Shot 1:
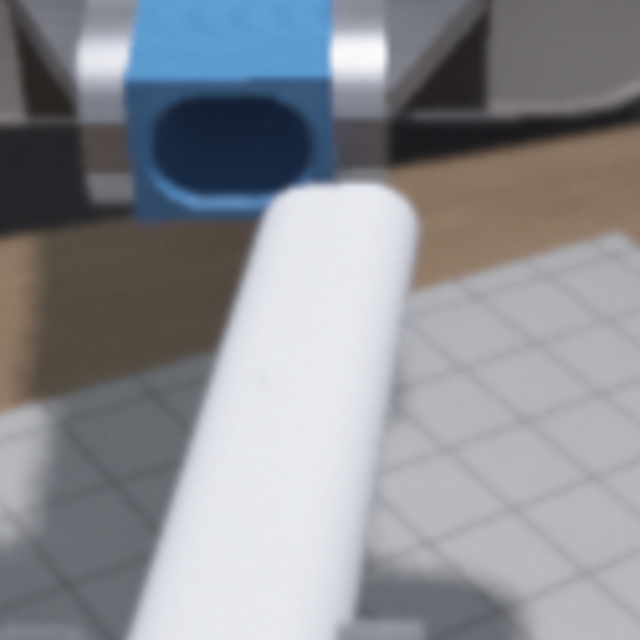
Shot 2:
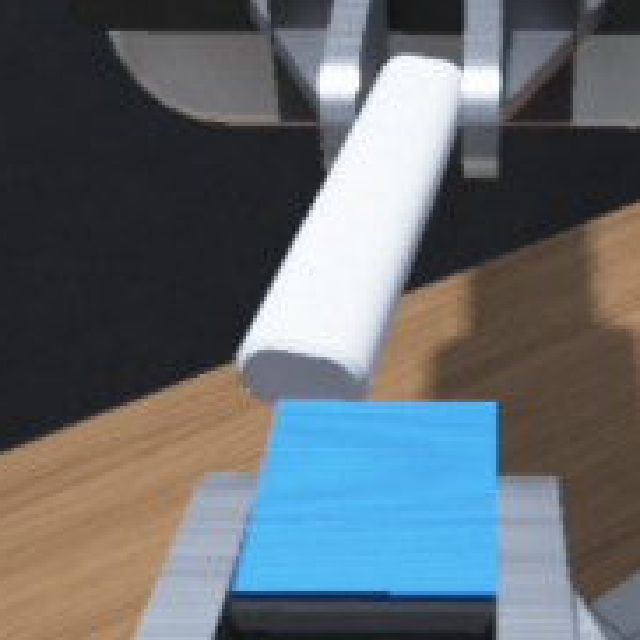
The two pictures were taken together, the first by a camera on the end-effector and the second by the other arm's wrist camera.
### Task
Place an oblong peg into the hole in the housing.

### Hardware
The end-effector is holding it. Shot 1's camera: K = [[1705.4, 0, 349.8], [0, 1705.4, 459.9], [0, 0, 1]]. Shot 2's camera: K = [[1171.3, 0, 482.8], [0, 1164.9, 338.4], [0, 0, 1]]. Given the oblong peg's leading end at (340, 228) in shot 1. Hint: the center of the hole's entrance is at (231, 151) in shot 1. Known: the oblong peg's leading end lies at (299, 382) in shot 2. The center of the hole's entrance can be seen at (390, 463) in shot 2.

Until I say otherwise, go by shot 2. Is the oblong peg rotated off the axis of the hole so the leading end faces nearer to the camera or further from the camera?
further
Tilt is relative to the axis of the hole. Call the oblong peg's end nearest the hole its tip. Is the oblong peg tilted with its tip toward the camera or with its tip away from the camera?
It's tilted 1.6° with its tip away from the camera.
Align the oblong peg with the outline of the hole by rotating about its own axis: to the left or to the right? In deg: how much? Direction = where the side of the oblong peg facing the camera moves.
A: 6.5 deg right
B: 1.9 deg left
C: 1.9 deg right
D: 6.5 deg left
D
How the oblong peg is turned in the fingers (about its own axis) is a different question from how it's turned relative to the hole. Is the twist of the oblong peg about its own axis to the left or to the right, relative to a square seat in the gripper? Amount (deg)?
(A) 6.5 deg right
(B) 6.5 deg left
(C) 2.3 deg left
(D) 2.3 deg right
A
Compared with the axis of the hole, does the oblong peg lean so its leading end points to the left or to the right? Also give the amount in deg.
6.8 deg left
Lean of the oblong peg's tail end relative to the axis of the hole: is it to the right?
yes
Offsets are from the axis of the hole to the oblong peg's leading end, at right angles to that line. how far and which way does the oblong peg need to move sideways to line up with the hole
9.5 mm right
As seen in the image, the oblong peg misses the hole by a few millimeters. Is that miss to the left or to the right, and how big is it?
To the left, 9.5 mm
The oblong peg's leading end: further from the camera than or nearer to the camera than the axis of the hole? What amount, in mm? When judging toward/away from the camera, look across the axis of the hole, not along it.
2.8 mm further
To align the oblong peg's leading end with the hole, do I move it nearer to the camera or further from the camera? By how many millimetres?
2.8 mm nearer
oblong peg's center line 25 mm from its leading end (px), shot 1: (300, 394)
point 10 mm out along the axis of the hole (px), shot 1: (225, 203)
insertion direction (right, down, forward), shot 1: [-0.01, -0.60, 0.80]
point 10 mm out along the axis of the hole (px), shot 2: (398, 394)
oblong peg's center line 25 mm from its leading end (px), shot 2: (355, 250)
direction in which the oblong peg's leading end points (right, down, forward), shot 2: [-0.13, 0.58, -0.81]
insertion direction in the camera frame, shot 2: [-0.01, 0.58, -0.81]
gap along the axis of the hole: 13.0 mm
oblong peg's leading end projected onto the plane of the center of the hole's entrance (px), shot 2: (280, 470)
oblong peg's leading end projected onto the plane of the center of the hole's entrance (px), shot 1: (340, 158)
